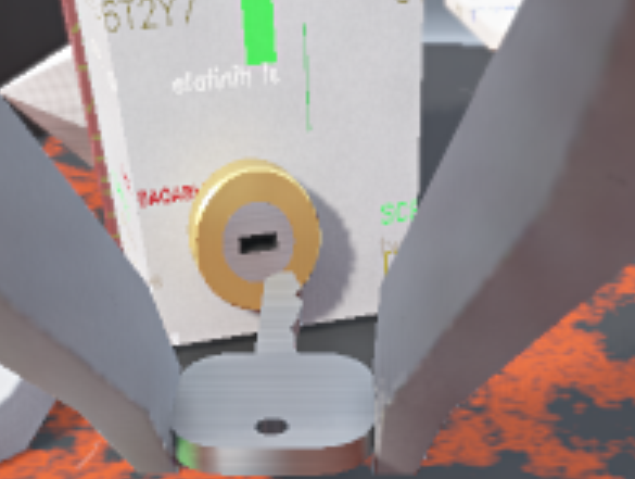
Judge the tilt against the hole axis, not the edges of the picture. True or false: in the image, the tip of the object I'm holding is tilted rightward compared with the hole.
True

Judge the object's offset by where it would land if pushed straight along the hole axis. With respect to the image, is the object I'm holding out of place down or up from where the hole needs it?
up
